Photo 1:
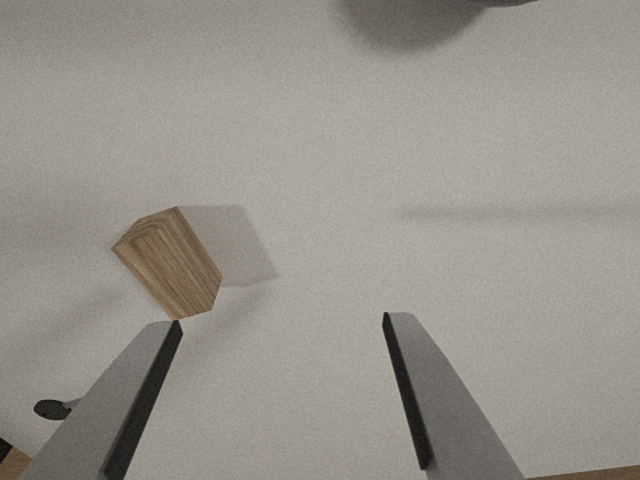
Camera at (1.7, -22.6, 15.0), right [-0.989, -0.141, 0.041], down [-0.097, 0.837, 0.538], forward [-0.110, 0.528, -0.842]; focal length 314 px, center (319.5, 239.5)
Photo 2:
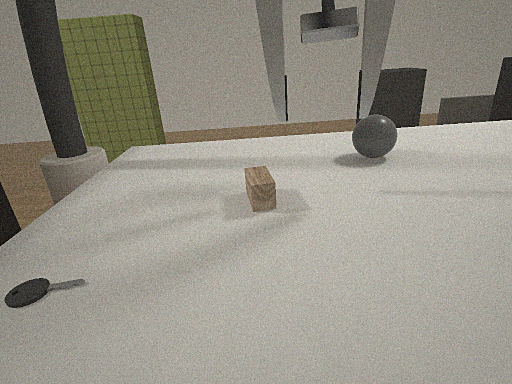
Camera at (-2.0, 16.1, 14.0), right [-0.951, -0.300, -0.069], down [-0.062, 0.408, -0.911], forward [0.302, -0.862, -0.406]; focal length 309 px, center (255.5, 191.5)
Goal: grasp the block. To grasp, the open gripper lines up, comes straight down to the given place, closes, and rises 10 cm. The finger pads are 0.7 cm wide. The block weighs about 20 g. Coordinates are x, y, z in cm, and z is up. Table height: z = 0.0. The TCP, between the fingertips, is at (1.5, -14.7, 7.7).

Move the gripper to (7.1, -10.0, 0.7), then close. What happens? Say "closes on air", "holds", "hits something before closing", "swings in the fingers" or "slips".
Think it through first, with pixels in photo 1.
Open fingertips: (127, 282) and (243, 278)
Their height above the table: 0.7 cm
Way in: clear.
The fingers overlap it by 2.1 cm from their tips.
Width at the pads: 2.4 cm
Once gripped, the pads press on it about 10° from head-on.
Weight: about 20 g
Center of mass: (174, 264), 1.8 cm horizontally from the middle of where it's gripped
The pads can hold that.
Answer: holds
